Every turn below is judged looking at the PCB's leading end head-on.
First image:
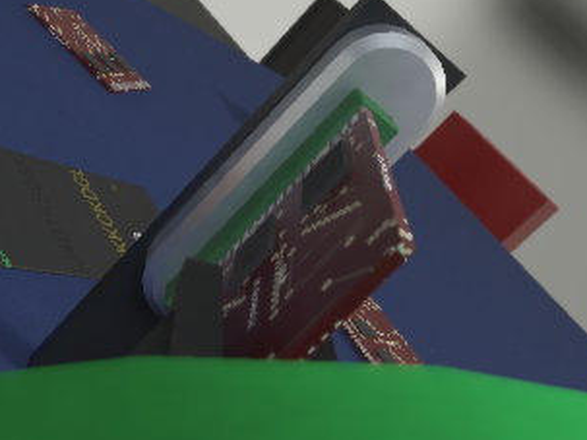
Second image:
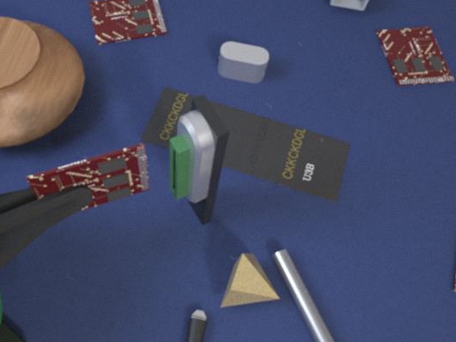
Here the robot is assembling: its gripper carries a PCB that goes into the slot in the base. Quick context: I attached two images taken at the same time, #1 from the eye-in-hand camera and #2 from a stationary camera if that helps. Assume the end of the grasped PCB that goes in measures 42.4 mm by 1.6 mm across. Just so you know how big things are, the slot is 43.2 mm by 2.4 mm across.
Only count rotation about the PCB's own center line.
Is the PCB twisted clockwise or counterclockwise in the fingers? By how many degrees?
23 deg counterclockwise
